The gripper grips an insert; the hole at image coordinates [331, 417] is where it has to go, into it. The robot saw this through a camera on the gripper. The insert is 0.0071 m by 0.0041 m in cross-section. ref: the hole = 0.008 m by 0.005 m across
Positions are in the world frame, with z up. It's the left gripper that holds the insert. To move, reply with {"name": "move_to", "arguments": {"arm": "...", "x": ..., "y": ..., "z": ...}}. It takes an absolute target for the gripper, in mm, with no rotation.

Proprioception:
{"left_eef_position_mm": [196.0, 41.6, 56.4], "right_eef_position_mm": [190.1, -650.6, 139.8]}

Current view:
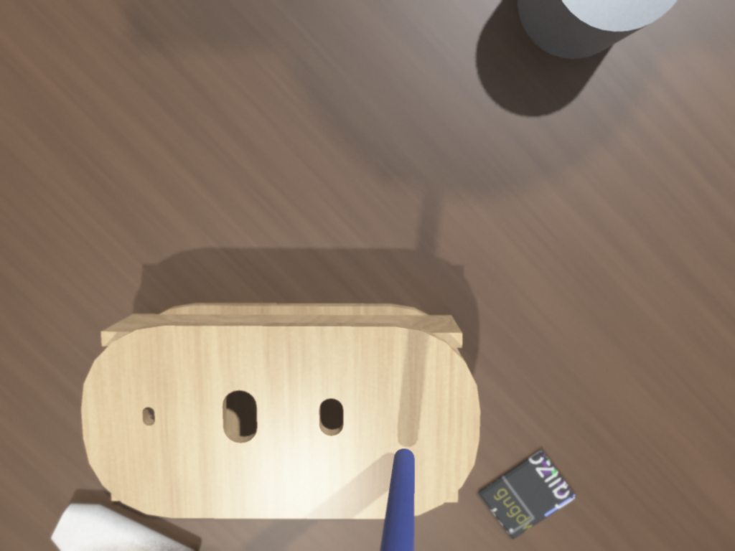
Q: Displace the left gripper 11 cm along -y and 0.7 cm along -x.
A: {"name": "move_to", "arguments": {"arm": "left", "x": 189.0, "y": -68.4, "z": 56.4}}
